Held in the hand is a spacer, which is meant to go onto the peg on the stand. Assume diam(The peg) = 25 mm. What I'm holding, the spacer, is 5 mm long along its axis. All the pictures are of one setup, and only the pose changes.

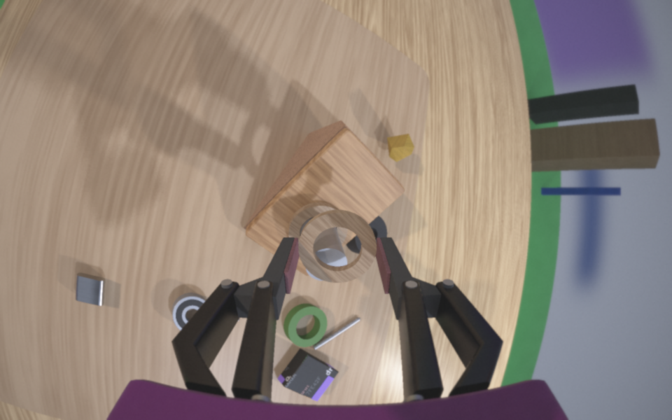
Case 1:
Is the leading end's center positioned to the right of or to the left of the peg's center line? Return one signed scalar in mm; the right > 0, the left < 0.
9.0
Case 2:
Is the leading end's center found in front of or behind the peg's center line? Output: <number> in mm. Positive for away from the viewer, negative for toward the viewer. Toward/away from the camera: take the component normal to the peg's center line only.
-16.8

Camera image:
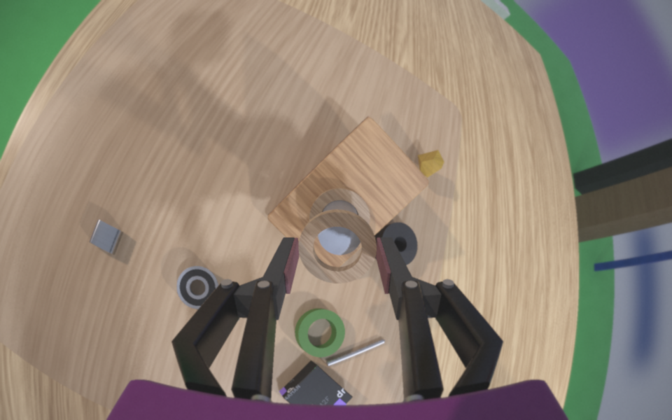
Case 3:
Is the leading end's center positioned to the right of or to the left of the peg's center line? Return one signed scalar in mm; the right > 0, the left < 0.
-1.5
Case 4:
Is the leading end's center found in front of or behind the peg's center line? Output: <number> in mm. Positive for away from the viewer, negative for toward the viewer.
4.6

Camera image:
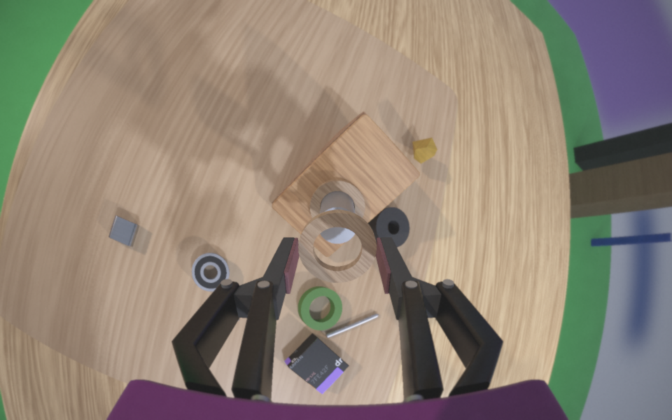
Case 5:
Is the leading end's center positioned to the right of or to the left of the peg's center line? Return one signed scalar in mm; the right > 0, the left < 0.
0.0
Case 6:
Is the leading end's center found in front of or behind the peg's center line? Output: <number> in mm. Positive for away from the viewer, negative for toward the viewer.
0.0

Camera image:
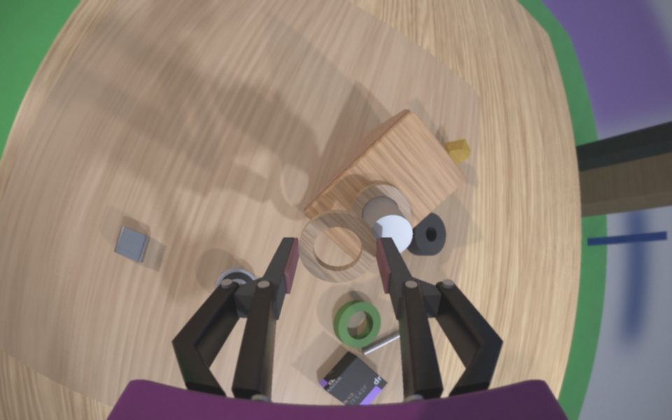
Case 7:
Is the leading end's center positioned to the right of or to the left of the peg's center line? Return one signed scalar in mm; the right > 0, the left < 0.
-30.1

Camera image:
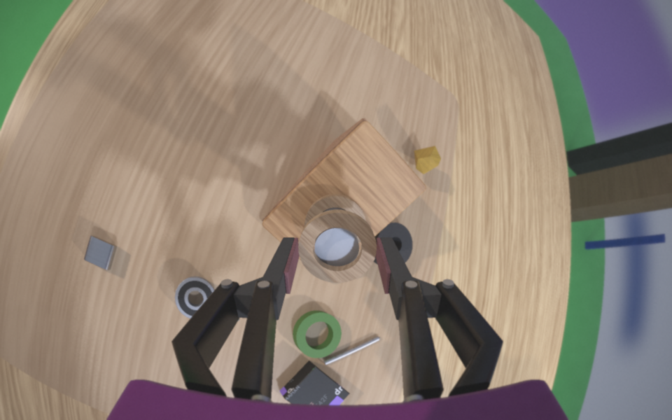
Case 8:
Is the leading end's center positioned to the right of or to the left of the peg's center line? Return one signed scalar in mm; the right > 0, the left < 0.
0.5
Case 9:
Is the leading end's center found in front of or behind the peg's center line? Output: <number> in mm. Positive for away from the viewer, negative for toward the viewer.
-3.4

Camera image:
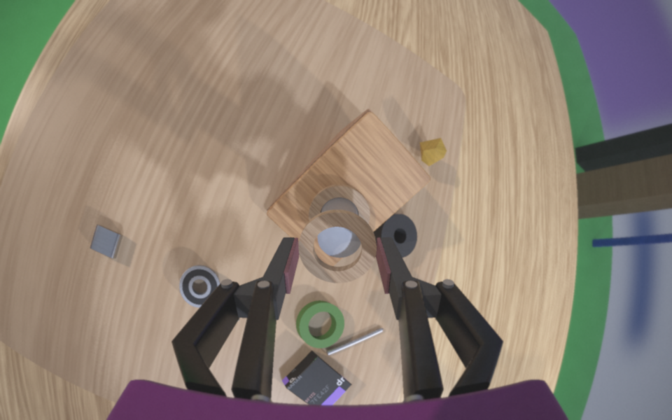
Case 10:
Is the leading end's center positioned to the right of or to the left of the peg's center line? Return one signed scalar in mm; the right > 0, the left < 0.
-1.2
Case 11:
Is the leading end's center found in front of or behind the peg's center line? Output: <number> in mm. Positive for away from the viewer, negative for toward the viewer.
1.8

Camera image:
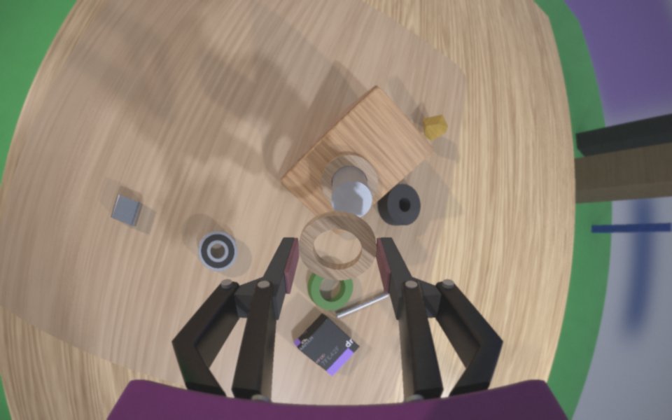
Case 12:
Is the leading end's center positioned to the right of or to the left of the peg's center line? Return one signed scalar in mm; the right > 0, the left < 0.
-9.5
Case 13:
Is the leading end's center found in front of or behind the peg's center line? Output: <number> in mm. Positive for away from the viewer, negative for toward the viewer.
14.4

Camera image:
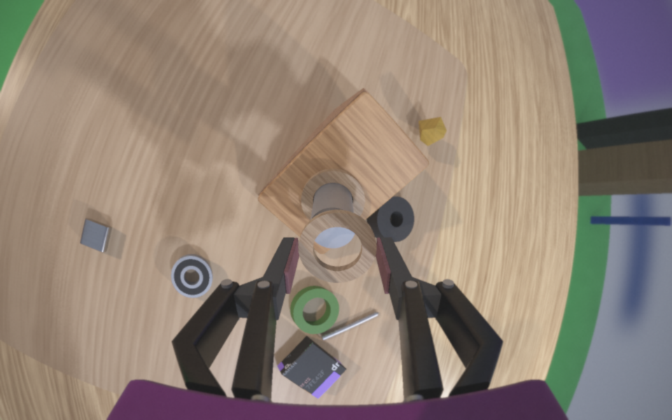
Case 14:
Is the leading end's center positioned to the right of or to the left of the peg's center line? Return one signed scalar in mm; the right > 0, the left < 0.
2.7
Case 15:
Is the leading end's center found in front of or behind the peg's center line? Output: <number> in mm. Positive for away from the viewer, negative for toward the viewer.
9.2
